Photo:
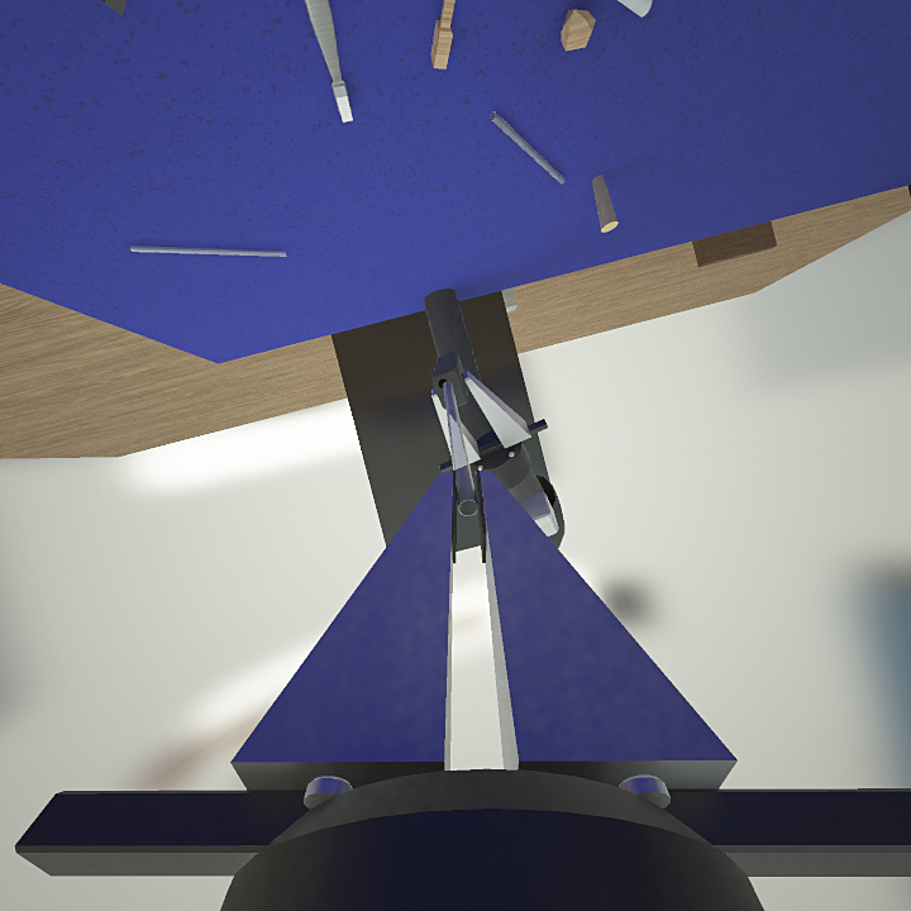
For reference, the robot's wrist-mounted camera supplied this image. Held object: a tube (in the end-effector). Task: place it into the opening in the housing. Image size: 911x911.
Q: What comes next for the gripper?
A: Swing the tube's tail end 4° to the left, pivoting on its tip. Move the tube 4 mm to the left. Then guide it straight in.
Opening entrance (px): [443, 383]
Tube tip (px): [447, 385]
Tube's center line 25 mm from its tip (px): [449, 394]
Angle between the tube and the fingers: 4°

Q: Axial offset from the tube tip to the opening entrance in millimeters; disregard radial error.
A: Can't tell exactly from nearly end-on: about 0 to 19 mm. A side view would settle it.
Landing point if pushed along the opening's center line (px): [448, 383]
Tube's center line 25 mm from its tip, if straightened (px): [447, 394]
